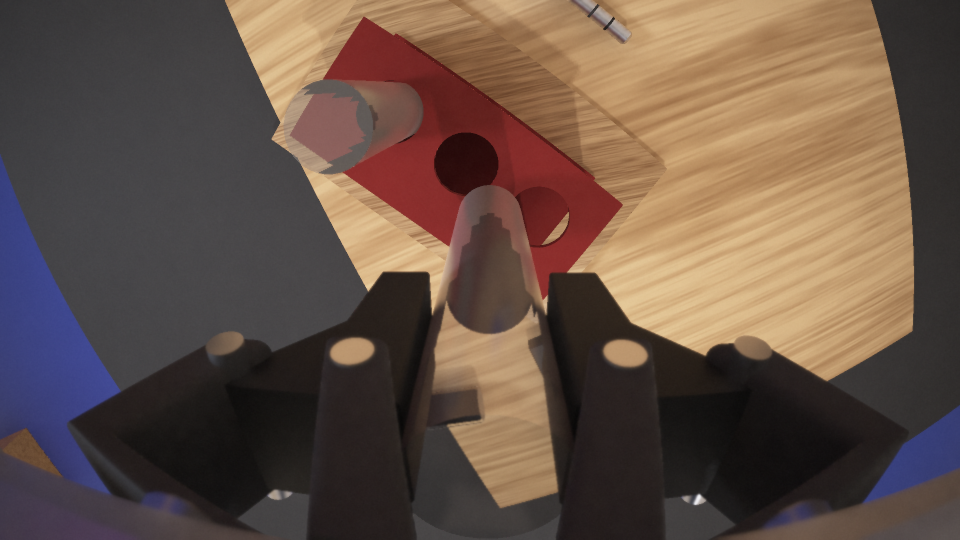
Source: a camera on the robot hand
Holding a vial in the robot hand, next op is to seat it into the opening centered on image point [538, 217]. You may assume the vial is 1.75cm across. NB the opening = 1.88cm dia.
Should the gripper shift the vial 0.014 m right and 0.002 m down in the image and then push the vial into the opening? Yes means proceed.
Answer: Yes. It's already straight, so go ahead.
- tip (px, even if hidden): (489, 215)
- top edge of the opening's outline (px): (539, 186)
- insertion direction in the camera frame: [0.05, -0.35, 0.94]
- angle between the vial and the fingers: 5.9°
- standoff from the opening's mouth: 0.007 m
